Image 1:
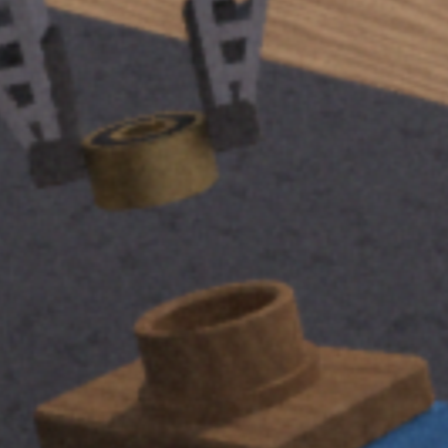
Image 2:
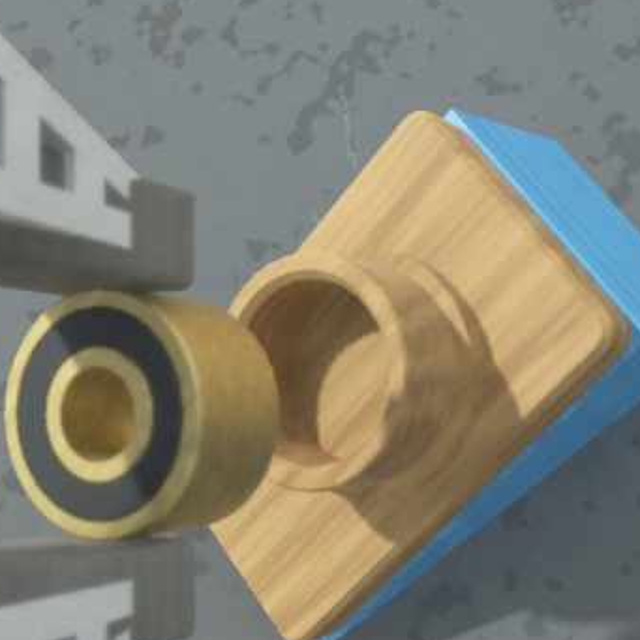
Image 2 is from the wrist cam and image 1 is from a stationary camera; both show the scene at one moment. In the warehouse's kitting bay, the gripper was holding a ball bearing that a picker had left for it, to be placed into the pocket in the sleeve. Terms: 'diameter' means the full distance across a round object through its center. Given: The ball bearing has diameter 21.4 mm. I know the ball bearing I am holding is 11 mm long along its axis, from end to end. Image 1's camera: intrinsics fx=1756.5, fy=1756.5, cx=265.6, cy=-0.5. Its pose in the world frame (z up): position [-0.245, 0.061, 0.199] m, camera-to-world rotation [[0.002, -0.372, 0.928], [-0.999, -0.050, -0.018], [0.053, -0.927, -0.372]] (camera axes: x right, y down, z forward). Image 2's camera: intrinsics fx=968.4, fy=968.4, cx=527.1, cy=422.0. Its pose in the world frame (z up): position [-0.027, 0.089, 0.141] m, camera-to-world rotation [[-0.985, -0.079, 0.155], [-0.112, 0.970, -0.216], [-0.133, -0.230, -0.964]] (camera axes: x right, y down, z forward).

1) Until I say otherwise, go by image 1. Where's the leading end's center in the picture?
[156, 188]
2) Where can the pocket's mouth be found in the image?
[212, 307]
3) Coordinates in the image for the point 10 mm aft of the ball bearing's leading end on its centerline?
[144, 132]
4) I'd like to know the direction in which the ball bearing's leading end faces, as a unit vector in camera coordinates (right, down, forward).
[0.20, 0.97, 0.16]
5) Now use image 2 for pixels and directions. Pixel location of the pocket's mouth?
[304, 372]
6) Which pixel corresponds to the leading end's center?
[183, 414]
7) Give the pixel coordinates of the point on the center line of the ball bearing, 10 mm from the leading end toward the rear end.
[101, 414]
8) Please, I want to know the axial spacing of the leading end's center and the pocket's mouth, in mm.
23.1
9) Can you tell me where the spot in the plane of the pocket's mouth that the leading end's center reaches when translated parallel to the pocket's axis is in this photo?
[333, 410]
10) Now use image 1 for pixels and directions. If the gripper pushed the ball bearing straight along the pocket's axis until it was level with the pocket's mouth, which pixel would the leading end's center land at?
[187, 319]
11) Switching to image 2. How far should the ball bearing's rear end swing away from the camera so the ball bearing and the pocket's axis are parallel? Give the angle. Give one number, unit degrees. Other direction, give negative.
4
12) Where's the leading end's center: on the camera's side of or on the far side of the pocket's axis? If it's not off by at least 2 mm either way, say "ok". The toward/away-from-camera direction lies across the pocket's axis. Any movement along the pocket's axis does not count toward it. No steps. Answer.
camera's side
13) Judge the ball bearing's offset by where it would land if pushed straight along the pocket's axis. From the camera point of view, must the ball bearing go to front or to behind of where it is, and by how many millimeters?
To behind, 4.1 mm
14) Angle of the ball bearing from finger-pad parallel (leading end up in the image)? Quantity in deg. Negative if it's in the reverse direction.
0
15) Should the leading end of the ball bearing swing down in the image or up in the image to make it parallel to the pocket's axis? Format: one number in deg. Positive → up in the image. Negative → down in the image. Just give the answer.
1
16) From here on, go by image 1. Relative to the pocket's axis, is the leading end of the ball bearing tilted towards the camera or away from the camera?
away
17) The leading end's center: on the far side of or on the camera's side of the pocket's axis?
camera's side
